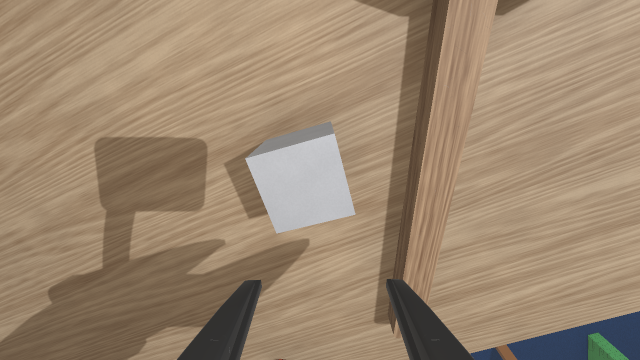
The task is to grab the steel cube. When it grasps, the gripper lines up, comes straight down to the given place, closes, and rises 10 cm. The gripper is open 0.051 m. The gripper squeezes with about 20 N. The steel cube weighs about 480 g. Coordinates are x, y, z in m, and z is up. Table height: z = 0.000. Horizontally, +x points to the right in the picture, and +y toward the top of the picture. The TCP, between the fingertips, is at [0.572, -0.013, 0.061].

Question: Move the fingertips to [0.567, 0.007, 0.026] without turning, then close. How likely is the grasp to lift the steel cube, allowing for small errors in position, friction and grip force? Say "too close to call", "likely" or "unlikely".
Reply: likely

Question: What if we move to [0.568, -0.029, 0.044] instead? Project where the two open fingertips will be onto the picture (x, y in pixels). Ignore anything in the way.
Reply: [265, 280] and [366, 279]
